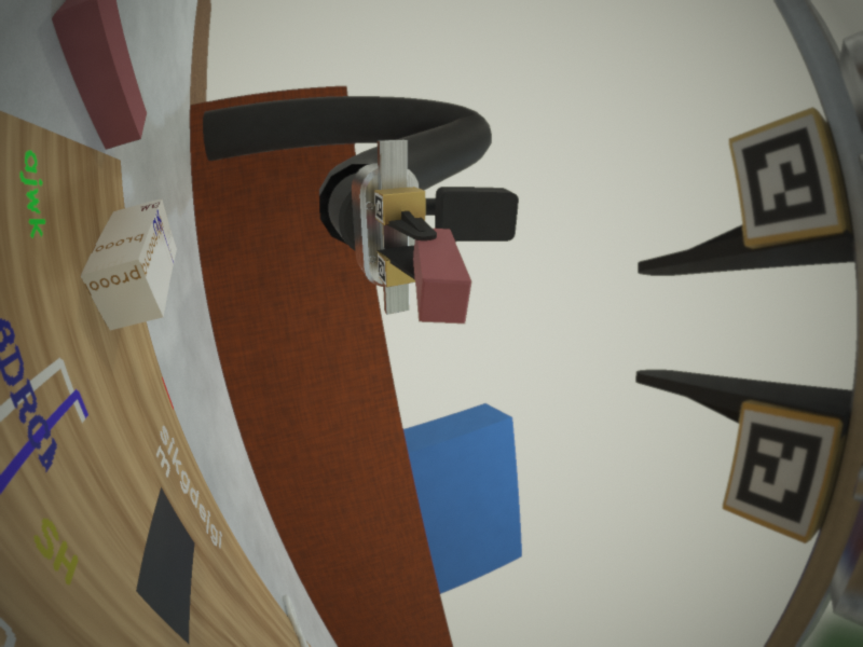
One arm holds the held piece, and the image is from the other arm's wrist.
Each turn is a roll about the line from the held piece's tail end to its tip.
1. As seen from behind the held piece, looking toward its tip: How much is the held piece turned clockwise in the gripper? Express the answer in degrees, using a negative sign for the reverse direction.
-5
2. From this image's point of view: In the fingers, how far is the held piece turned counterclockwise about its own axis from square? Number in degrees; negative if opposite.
-5
